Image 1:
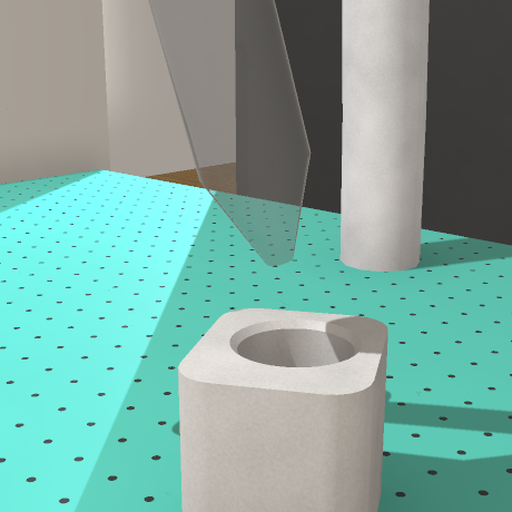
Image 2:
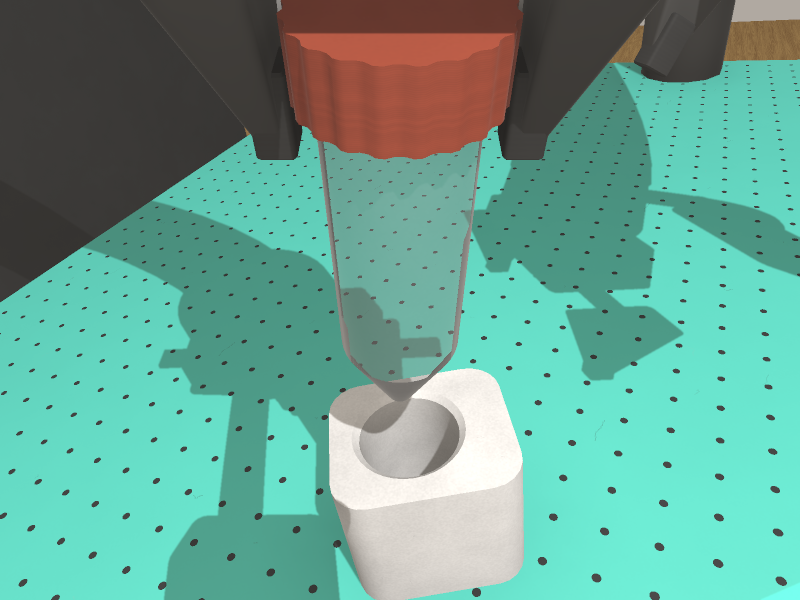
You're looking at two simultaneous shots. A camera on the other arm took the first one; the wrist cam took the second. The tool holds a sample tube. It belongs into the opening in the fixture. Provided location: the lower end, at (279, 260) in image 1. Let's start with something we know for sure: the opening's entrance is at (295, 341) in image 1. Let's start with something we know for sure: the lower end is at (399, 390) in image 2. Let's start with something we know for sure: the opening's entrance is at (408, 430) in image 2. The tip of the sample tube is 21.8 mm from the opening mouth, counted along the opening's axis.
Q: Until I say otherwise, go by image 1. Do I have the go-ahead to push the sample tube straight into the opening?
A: No. Tilt the sample tube's top 14° right and 3° away from the camera, pivoting on its lower end. Move the sample tube 4 mm right and 1 mm towards the camera. Then slide it straight in.
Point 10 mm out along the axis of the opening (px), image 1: (296, 305)
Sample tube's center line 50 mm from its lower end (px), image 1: (229, 68)
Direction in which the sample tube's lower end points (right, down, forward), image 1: [0.25, 0.92, 0.31]
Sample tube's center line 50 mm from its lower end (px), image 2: (399, 262)
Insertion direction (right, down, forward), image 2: [0.13, 0.80, 0.59]
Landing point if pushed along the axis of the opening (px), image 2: (409, 442)
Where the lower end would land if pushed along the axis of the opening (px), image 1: (279, 340)
